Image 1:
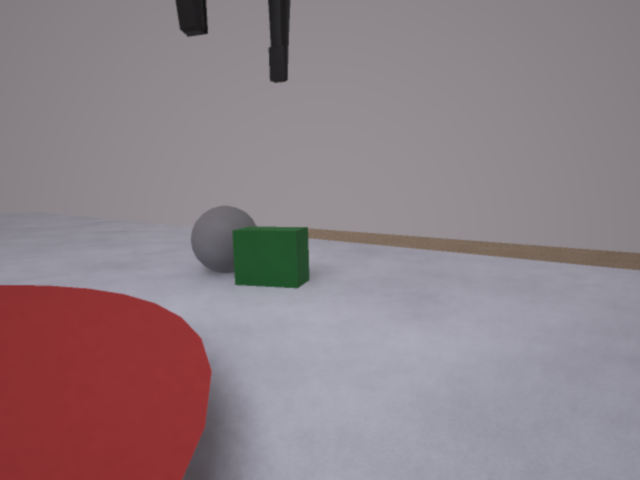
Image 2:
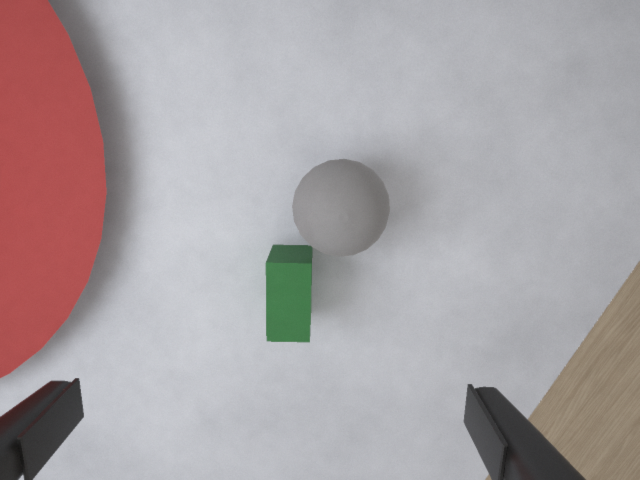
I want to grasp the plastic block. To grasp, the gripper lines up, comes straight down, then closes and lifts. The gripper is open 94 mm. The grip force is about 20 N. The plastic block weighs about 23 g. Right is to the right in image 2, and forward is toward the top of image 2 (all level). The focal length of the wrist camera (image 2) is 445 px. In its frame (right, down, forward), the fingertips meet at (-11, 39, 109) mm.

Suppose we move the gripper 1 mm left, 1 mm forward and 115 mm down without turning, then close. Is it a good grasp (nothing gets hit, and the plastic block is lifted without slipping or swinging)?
Yes.

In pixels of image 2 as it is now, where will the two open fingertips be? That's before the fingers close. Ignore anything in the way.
(199, 259) and (388, 263)
